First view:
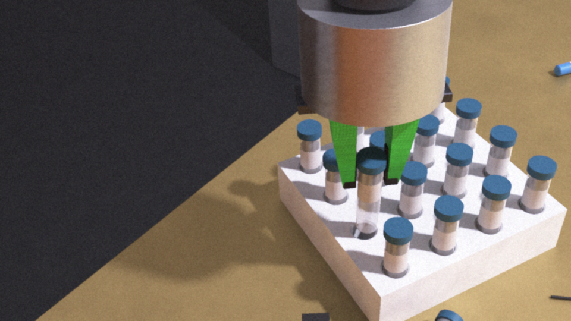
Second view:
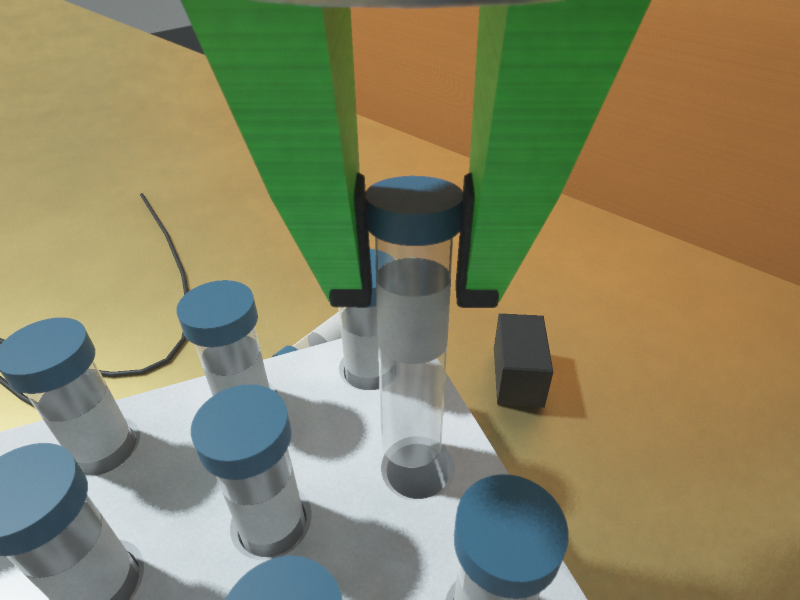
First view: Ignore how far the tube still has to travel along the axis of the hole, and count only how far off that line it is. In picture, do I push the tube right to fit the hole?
No
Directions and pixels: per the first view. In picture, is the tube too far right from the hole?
Yes
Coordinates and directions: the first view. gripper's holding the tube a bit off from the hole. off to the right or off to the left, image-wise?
to the right
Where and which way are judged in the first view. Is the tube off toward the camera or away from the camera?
toward the camera
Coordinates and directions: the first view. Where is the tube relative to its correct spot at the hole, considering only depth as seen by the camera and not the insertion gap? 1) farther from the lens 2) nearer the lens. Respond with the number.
2
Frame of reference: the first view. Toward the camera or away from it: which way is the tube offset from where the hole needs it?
Toward
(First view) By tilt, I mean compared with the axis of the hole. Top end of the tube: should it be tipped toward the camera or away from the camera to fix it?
away
